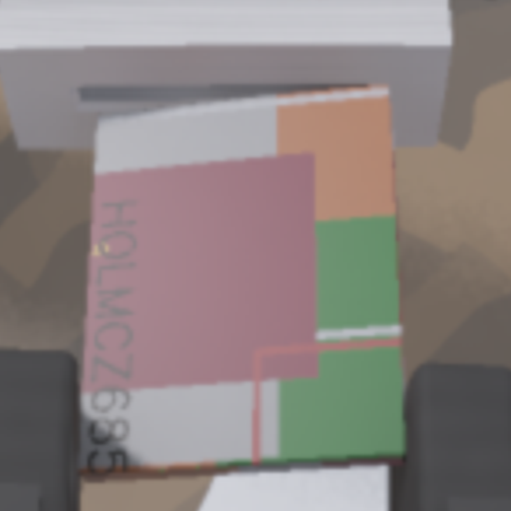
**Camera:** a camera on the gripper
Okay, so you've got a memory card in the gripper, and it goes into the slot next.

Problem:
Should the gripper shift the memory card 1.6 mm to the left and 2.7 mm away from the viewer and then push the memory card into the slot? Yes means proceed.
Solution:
No. Roll the memory card 10° clockwise, as seen from its tail end. Then make that move, and push it straight in.
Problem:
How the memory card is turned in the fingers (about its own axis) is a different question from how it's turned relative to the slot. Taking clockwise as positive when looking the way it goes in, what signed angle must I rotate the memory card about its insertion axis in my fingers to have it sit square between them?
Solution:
14°
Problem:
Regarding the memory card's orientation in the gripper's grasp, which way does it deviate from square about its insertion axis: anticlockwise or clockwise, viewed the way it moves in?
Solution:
Anticlockwise
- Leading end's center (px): (243, 104)
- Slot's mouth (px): (224, 97)
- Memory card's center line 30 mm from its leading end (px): (241, 444)
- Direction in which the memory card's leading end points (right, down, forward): [0.04, -0.92, 0.38]
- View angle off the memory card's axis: 55°
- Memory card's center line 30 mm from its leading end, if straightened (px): (241, 444)
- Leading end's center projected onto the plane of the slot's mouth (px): (243, 79)
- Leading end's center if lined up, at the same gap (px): (223, 122)
